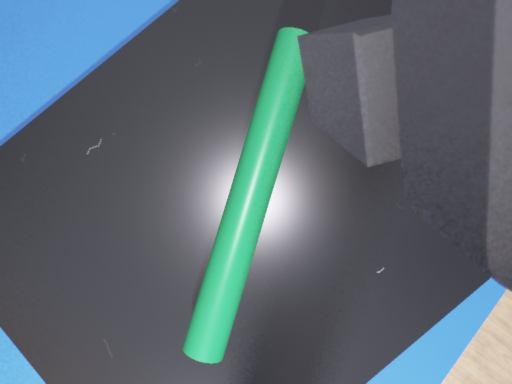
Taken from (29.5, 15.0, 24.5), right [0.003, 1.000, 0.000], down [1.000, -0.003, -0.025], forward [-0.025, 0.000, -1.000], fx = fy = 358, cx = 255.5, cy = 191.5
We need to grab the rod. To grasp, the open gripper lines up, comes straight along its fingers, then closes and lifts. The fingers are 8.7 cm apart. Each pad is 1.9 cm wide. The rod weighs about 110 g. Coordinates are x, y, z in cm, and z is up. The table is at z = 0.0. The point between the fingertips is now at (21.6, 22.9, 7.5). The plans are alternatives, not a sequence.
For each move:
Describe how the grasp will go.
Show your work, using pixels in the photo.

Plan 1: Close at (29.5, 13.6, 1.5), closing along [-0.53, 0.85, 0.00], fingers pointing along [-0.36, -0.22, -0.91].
Open fingertips: (176, 237) and (291, 164)
Their height above the table: 1.5 cm
Way in: clear.
The fingers overlap it by 1.7 cm from their tips.
They meet a corner or a slope.
That's too steep for friction to hold.
Answer: It slips out of the fingers as they lift.

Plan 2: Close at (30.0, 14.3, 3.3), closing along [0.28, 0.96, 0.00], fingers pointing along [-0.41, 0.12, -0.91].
Open fingertips: (174, 189) and (315, 229)
Their height above the table: 3.3 cm
Way in: clear.
Between the pads: nothing. They close 0.3 cm short of it.
Answer: The fingers miss it, and close on air.

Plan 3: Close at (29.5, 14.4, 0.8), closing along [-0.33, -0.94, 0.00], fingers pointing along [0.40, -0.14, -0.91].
Open fingertips: (184, 179) and (308, 222)
Their height above the table: 0.8 cm
Way in: clear.
The fingers overlap it by 2.5 cm from their tips.
Width at the pads: 2.7 cm
Once gripped, the pads press on it head-on.
Weight: about 110 g
Center of mass: (250, 193)
The pads can hold that.
Answer: It's held firmly, and lifts cleanly.

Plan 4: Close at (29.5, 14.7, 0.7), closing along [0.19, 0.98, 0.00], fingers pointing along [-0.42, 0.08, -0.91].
Open fingertips: (187, 188) and (316, 212)
Their height above the table: 0.7 cm
Way in: clear.
The fingers overlap it by 2.6 cm from their tips.
Width at the pads: 2.7 cm
Once gripped, the pads press on it about 5° from head-on.
Weight: about 110 g
Center of mass: (250, 193)
The pads can hold that.
Answer: It's held firmly, and lifts cleanly.

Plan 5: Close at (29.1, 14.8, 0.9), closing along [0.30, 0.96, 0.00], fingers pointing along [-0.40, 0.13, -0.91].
Open fingertips: (190, 175) and (316, 214)
Their height above the table: 0.9 cm
Way in: clear.
The fingers overlap it by 2.4 cm from their tips.
Width at the pads: 2.6 cm
Once gripped, the pads press on it head-on.
Weight: about 110 g
Center of mass: (250, 193)
The pads can hold that.
Answer: It's held firmly, and lifts cleanly.

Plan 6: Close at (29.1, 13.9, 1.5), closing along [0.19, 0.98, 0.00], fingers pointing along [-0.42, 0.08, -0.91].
Open fingertips: (171, 181) and (304, 206)
Their height above the table: 1.5 cm
Way in: clear.
The fingers overlap it by 1.7 cm from their tips.
Width at the pads: 2.7 cm
Once gripped, the pads press on it about 10° from head-on.
Weight: about 110 g
Center of mass: (250, 193)
The pads can hold that.
Answer: It's held firmly, and lifts cleanly.

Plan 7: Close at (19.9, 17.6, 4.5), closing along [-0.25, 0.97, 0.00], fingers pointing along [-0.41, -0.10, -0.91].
Open fingertips: (227, 50) and (375, 12)
Their height above the table: 4.5 cm
Way in: clear.
Between the pads: nothing. They close 1.6 cm short of it.
Answer: The fingers miss it, and close on air.

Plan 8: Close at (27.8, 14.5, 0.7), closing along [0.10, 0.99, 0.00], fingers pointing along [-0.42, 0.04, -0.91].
Open fingertips: (183, 167) and (312, 181)
Their height above the table: 0.7 cm
Way in: clear.
The fingers overlap it by 2.6 cm from their tips.
Width at the pads: 2.9 cm
Once gripped, the pads press on it about 10° from head-on.
Weight: about 110 g
Center of mass: (250, 193)
The pads can hold that.
Answer: It's held firmly, and lifts cleanly.
